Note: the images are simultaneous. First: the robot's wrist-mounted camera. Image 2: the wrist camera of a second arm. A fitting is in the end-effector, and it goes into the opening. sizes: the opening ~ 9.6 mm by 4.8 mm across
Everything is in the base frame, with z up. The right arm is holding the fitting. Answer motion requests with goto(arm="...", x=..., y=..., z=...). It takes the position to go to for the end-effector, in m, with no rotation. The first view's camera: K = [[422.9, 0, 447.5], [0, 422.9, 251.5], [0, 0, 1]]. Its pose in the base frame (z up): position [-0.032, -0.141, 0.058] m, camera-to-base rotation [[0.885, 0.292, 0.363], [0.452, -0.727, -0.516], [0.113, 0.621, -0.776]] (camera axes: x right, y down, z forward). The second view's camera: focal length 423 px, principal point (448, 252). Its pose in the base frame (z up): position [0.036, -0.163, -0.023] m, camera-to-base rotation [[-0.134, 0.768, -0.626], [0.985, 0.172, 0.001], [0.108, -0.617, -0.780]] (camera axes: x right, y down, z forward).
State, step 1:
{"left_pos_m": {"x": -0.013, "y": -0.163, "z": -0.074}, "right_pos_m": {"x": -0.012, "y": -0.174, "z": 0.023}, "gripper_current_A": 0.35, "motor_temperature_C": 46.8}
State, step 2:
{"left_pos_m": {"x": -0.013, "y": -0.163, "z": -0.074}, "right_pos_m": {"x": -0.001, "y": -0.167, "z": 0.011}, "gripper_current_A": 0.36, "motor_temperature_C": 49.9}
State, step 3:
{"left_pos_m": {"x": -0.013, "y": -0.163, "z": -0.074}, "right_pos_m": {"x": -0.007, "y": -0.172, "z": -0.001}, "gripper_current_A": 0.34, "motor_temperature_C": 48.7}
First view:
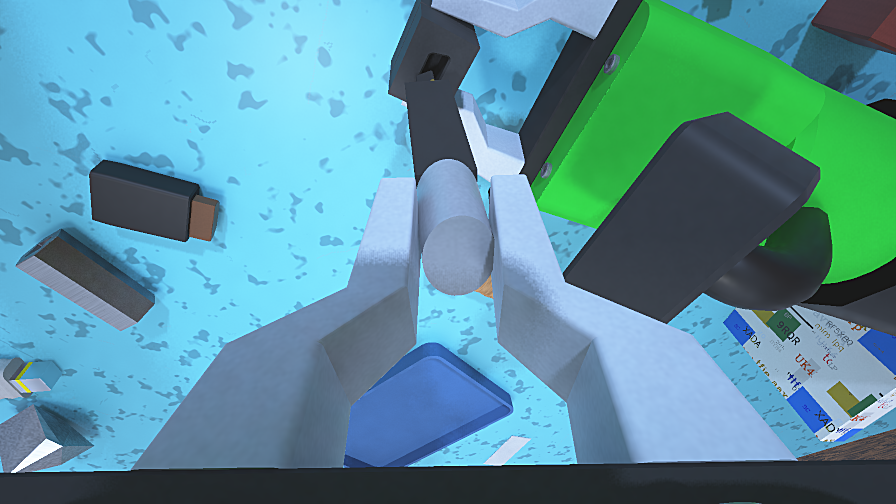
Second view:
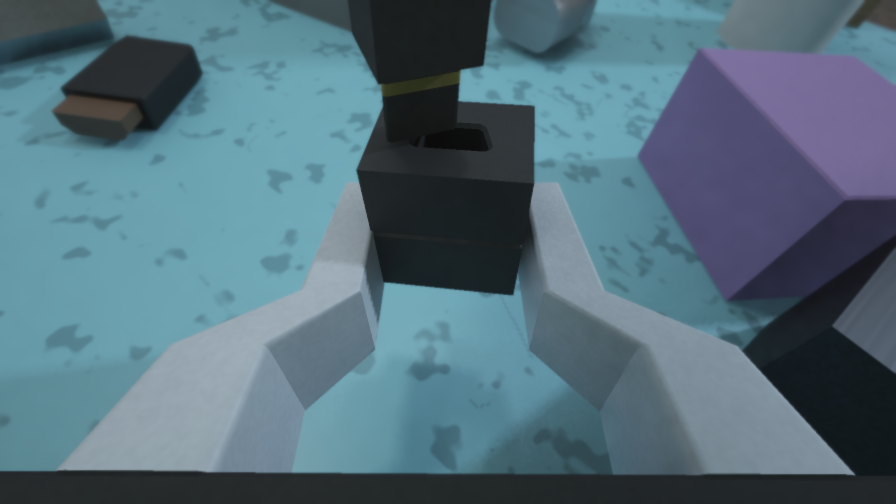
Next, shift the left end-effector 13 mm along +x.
goto(arm="left", x=0.000, y=-0.163, z=-0.074)
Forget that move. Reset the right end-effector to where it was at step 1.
goto(arm="right", x=-0.012, y=-0.174, z=0.023)
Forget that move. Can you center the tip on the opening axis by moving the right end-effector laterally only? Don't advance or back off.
goto(arm="right", x=-0.007, y=-0.168, z=0.000)
